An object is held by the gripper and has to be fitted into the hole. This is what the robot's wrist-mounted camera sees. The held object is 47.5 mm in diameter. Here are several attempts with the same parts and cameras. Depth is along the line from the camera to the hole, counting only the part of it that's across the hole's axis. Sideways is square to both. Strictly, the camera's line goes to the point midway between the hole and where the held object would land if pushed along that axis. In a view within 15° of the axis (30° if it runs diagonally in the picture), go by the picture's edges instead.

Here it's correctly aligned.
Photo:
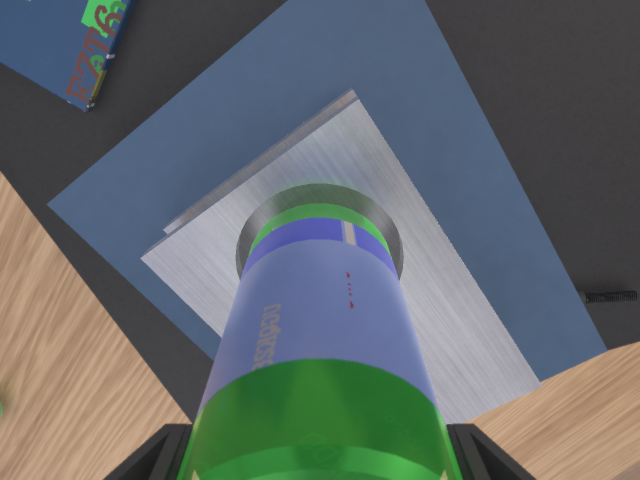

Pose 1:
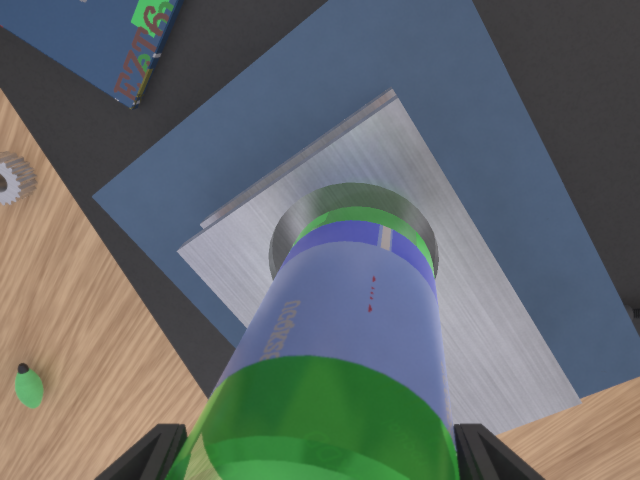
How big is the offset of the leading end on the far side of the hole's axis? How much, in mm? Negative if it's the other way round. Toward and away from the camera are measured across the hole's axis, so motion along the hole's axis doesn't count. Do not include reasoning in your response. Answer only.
+1.6

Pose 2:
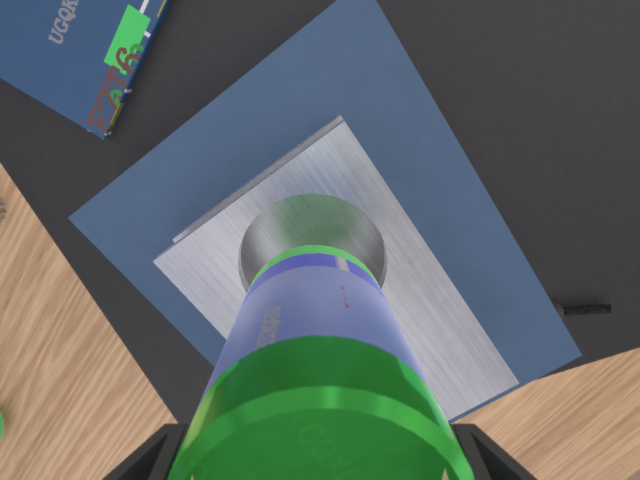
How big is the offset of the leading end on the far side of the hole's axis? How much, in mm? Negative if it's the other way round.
+8.0

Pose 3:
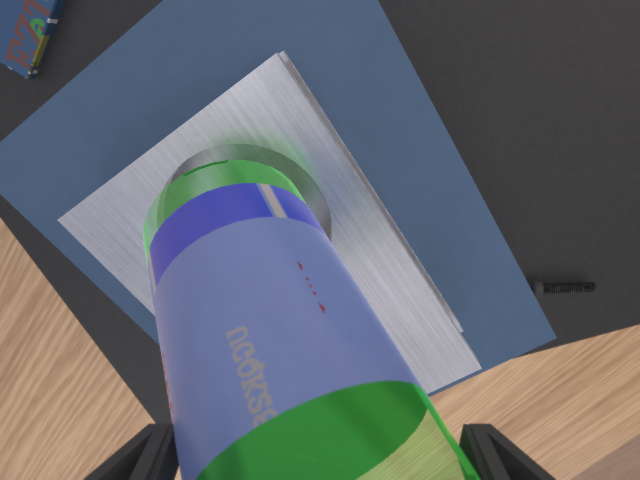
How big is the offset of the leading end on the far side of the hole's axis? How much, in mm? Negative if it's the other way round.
-3.9

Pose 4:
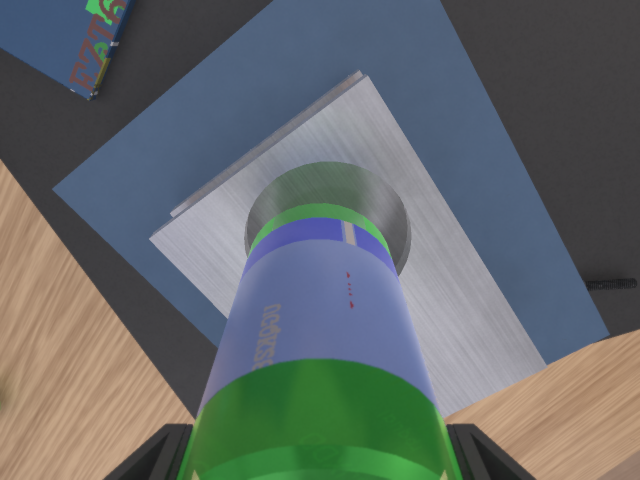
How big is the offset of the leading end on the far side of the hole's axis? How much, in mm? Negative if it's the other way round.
+5.8

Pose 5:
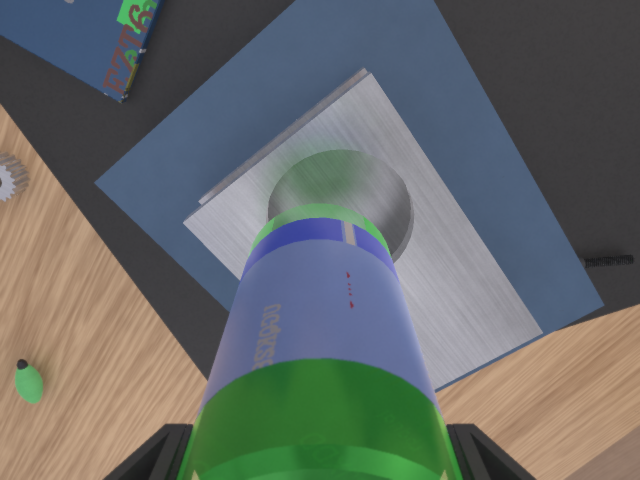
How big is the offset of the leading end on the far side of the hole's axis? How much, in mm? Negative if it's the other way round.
+4.3

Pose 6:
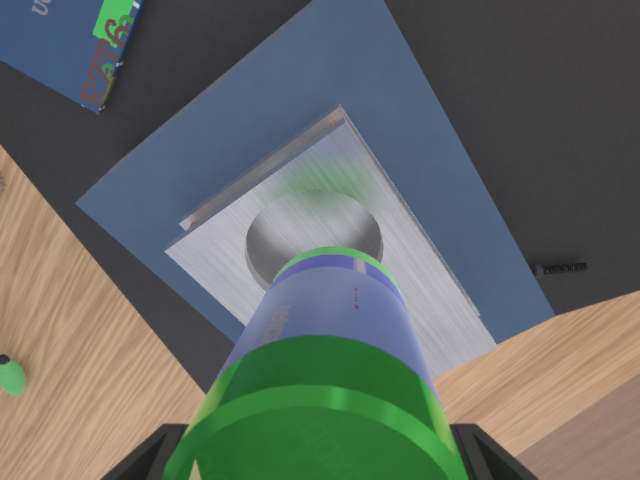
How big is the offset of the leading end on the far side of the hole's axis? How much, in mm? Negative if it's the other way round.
+3.2

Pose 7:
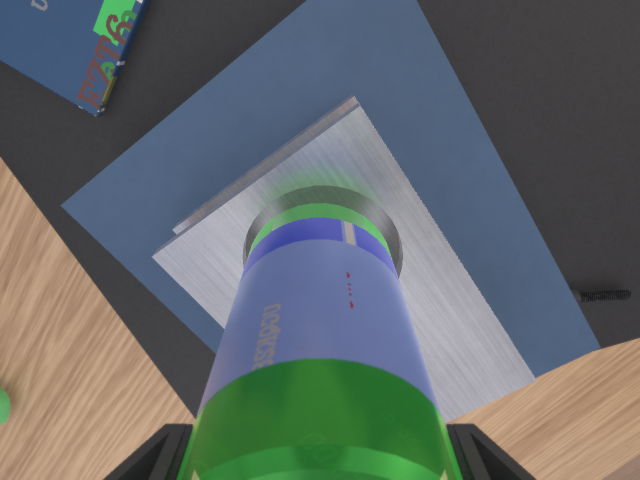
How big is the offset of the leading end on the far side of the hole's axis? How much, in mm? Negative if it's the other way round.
-2.8
